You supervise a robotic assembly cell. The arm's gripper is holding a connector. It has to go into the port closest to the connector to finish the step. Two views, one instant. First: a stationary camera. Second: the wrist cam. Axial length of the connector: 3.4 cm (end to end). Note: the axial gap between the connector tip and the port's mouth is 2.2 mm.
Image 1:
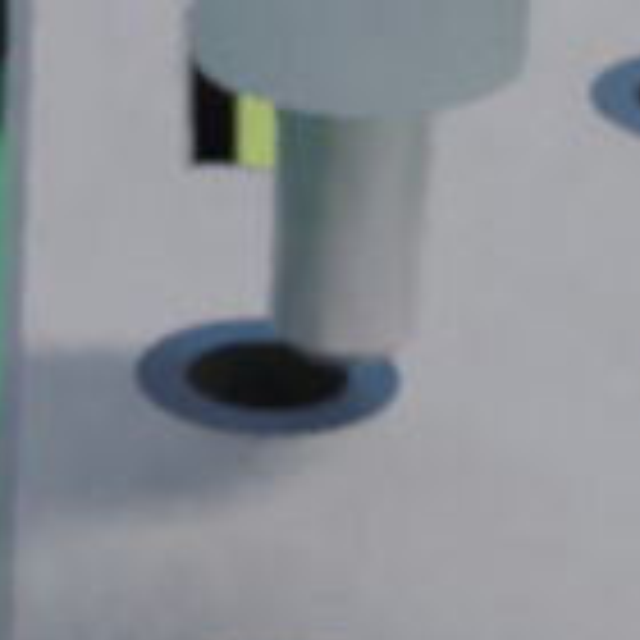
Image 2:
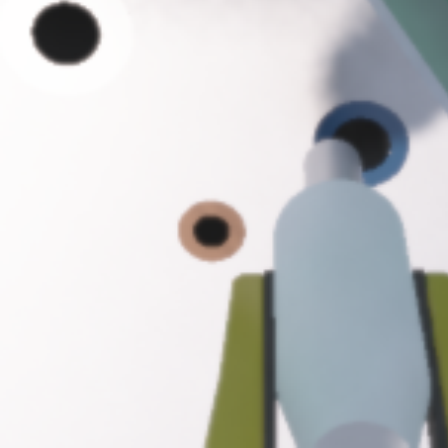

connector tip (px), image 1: [344, 341]
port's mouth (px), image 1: [267, 376]
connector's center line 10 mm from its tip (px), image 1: [357, 76]
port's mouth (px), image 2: [360, 144]
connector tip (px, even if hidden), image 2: [331, 160]
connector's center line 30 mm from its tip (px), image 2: [356, 418]
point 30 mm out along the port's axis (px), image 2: [391, 392]
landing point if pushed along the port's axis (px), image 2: [330, 146]
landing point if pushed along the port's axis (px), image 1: [341, 397]
